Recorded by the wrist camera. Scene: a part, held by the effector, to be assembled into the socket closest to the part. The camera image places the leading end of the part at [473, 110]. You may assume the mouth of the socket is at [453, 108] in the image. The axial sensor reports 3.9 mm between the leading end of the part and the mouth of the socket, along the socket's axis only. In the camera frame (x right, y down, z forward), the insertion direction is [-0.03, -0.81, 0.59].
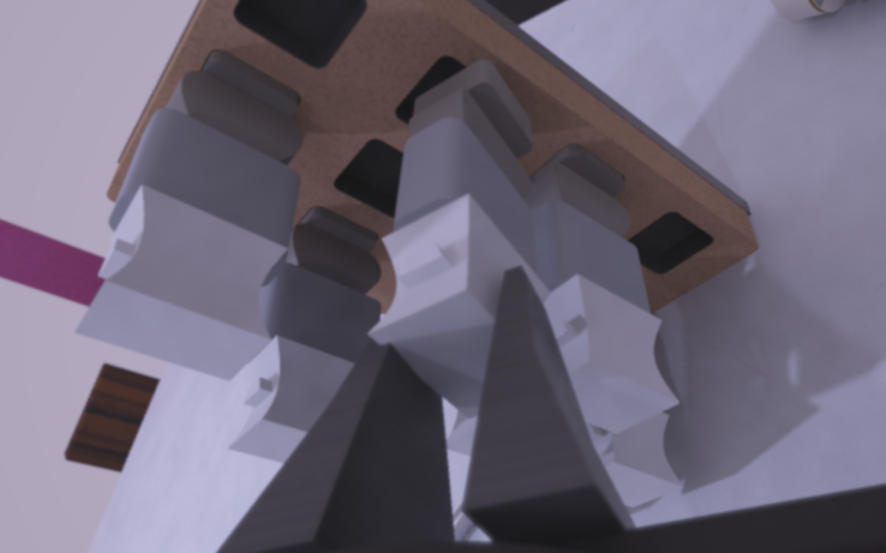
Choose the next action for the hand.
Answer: Swing the part's rear end 6 degrees further from the camera, pivoting on its tip. Twist it 18 degrees anticlockwise, as seen from its rear end. Move the part 5 mm to the left and 2 mm further from the camera. Then push it straight in.

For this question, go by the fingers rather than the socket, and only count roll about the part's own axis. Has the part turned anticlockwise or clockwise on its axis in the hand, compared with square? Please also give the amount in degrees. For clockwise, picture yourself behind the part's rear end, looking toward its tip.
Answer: 9 degrees anticlockwise

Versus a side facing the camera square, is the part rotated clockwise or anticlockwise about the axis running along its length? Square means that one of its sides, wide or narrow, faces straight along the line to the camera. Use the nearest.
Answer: Anticlockwise

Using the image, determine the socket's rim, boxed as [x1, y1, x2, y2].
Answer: [392, 53, 515, 155]

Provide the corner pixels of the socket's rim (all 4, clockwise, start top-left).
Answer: [444, 53], [515, 102], [461, 155], [392, 114]

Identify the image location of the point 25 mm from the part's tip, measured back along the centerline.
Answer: [472, 173]

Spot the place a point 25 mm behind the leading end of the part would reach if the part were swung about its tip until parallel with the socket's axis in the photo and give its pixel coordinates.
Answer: [475, 182]

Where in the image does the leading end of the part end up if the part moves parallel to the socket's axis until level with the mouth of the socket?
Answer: [473, 100]

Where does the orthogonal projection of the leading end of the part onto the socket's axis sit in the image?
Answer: [453, 118]

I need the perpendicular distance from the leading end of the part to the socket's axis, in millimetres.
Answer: 5
